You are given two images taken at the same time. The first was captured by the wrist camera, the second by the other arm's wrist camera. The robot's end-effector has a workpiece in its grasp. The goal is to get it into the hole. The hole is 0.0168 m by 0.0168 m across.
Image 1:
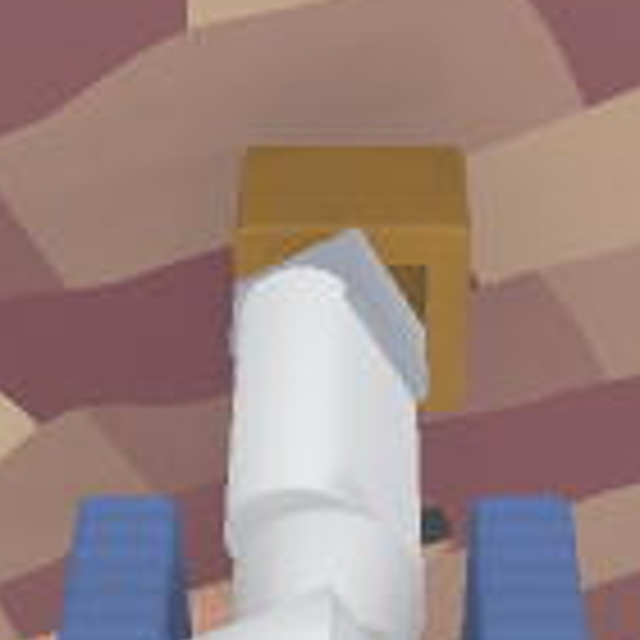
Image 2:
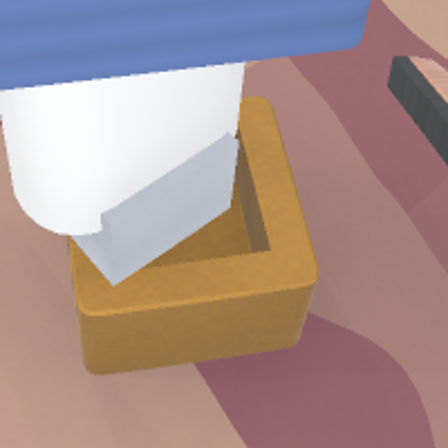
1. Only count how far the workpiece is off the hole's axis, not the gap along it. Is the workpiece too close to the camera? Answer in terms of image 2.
Yes.

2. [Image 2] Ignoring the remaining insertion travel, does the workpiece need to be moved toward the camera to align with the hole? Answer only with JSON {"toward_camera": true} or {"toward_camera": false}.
{"toward_camera": false}

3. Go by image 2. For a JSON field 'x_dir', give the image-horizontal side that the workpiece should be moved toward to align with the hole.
right

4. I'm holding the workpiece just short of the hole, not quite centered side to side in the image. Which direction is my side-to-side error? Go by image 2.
Leftward.

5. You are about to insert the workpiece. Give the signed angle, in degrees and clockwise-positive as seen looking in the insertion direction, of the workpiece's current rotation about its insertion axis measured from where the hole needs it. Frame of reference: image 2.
-29°

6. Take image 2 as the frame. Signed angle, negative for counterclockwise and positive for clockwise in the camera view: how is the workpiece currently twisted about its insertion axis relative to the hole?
-29°

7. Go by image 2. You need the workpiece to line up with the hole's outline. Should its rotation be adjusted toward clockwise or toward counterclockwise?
It should be adjusted toward clockwise.
